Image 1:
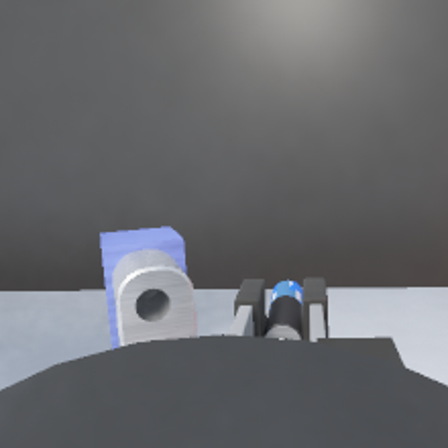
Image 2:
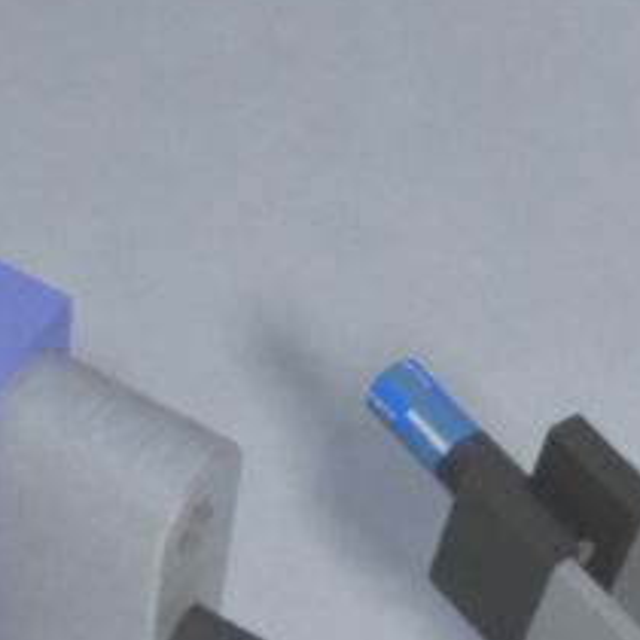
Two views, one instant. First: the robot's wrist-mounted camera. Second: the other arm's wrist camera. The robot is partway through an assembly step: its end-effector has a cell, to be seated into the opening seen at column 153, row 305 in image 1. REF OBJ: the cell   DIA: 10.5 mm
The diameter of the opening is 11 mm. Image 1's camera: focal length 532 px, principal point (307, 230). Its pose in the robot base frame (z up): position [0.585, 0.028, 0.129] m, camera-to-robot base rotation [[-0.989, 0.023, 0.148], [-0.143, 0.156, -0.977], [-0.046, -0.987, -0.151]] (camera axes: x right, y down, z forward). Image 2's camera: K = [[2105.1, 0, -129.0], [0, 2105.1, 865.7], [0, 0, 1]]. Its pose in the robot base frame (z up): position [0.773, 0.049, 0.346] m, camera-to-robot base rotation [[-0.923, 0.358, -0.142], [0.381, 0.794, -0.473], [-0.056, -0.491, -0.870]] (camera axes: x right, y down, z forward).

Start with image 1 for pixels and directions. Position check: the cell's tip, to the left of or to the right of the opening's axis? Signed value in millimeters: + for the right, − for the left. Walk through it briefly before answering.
Leading end at (288, 295), opening at (153, 305)
Gap along the axis ≈ 9.2 mm
Pushed straight in, it lands at (279, 289)
Its miss has a component of 126.5 px to the right
Scale that way ≈ 2.94 px/mm
Offset = 126.5 / 2.94 = 43.0 mm
Final answer: 43.0

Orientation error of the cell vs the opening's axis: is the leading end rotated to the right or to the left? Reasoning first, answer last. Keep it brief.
Leading end at (288, 295)
30 mm back along its center line: (284, 325)
If it were straight, that would be at (323, 320)
The difference has a component of 36.3 px to the left
At about 3.31 px/mm, that's 36.3 / 3.31 = 11.0 mm
Its tail end leans asin(11.0 / 30) = 22° that way, so its leading end points to the right
Final answer: Right
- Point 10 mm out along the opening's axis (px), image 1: (156, 313)
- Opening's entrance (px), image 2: (196, 526)
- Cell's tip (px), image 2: (390, 383)
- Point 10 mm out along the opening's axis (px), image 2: (250, 555)
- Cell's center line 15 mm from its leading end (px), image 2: (448, 443)
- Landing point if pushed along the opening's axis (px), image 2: (341, 359)
